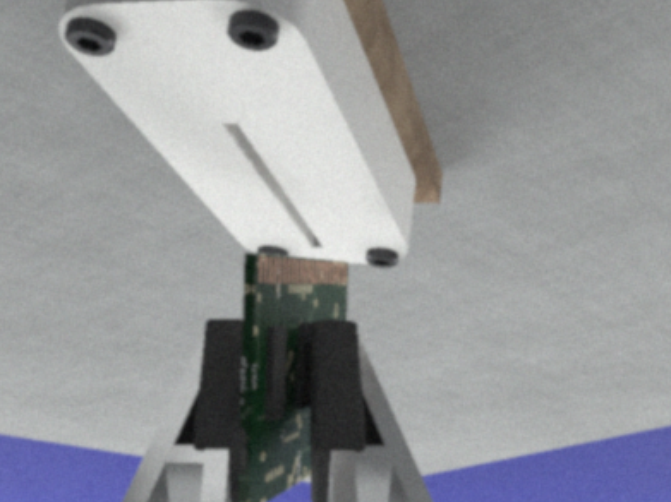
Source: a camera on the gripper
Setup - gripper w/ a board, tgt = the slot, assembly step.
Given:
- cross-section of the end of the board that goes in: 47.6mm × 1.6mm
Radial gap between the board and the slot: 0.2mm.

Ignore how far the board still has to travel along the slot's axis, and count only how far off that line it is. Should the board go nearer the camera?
No
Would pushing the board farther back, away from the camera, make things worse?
No
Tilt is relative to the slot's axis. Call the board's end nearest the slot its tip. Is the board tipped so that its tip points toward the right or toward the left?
Its tip points toward the left.
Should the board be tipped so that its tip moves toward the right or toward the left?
Its tip should move toward the right.
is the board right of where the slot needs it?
yes
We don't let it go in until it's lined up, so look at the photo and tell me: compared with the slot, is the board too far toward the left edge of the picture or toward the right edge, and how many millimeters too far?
Toward the right edge, 5.4 mm
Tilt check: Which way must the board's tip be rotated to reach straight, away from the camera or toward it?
The tip must be rotated 19° away from the camera.
